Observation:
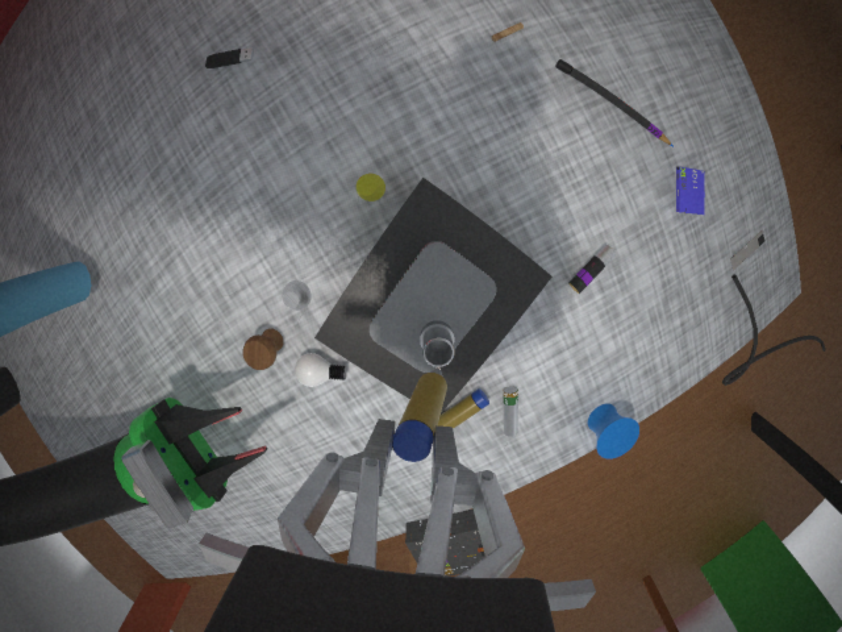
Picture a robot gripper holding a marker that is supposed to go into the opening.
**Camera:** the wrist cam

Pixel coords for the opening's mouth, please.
(438, 352)

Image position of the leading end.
(438, 367)

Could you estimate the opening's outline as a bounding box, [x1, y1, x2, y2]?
[425, 340, 452, 365]

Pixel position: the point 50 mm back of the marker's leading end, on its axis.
(427, 401)

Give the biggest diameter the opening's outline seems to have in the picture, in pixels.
27 px

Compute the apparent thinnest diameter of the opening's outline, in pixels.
25 px

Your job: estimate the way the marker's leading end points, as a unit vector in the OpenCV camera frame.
[0.18, -0.24, 0.95]

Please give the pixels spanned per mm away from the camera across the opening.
1.3

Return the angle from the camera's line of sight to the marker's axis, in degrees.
23°

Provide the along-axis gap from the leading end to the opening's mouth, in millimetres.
3.5 mm

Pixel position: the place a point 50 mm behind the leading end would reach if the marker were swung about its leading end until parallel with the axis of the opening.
(442, 405)

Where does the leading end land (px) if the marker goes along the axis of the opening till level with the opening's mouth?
(438, 365)

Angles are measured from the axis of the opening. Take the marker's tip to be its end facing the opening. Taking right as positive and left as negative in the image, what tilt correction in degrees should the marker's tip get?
-10°

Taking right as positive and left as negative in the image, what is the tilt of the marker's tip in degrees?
10°

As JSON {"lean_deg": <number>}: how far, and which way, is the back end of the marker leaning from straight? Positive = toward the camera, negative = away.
{"lean_deg": 4}

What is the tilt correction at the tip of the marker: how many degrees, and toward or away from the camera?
4° toward the camera

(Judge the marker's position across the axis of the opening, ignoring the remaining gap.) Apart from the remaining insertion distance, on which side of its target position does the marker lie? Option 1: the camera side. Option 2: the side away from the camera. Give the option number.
2

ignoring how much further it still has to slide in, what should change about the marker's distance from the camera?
make it closer
